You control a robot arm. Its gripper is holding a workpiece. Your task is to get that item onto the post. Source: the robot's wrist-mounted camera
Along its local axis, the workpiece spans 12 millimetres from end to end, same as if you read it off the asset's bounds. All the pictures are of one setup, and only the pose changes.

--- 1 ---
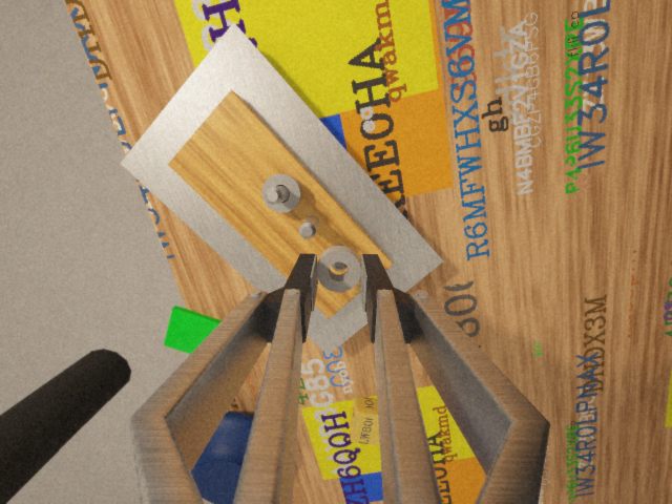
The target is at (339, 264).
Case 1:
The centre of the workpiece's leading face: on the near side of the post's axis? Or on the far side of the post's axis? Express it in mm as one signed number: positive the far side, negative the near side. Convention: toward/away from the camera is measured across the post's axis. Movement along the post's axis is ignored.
0
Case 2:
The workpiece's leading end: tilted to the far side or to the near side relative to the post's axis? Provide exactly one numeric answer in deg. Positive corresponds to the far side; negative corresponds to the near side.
0

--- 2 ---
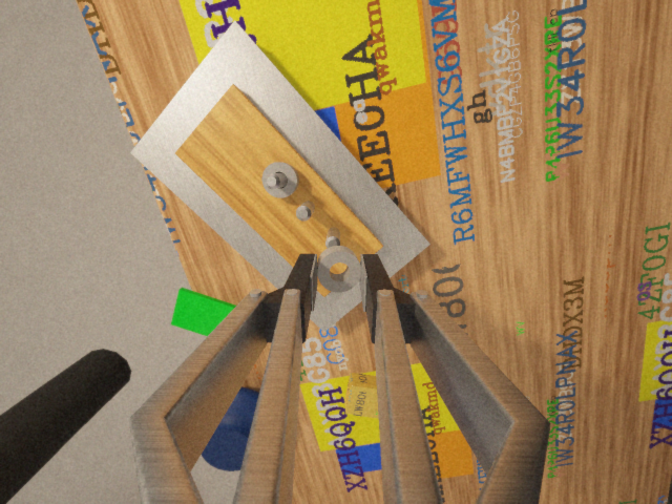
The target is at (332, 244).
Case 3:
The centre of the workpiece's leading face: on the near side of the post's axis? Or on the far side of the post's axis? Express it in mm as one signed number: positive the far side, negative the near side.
+7
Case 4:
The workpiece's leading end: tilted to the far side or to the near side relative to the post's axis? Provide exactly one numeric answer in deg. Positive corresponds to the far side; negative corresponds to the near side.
-1

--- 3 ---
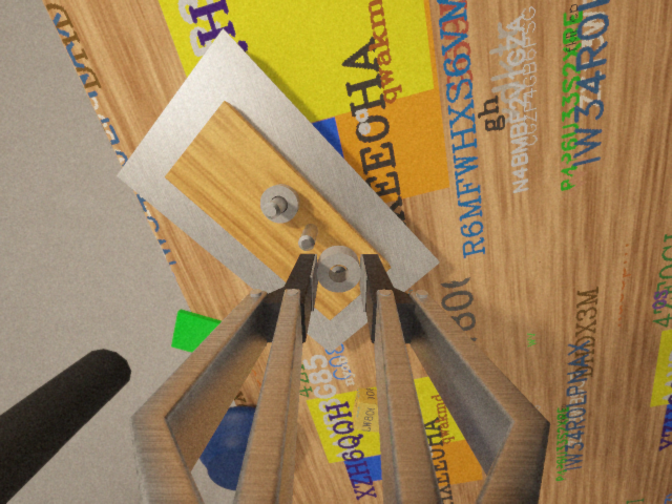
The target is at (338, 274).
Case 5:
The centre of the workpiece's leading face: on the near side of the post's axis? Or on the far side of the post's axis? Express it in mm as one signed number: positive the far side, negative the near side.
-9
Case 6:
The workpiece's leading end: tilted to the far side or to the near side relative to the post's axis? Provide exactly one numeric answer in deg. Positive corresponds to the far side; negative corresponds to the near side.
-5

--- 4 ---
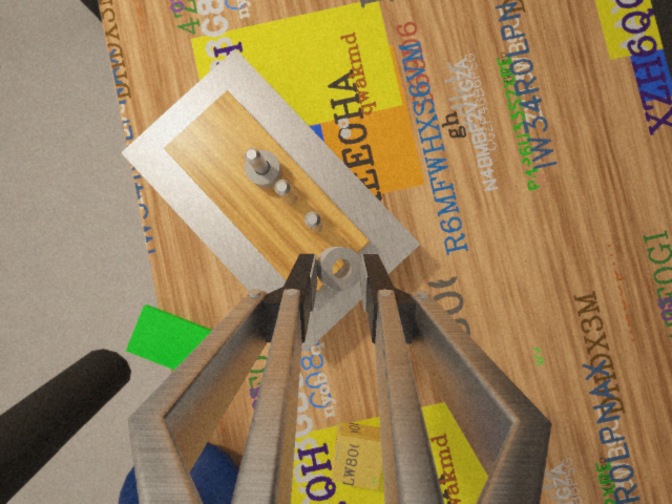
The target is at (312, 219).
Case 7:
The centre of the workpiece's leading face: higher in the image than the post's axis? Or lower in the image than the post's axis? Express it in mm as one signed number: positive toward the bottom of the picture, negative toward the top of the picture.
+30
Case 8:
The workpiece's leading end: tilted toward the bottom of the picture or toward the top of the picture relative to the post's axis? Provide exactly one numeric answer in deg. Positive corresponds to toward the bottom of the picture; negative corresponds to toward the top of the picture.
-4
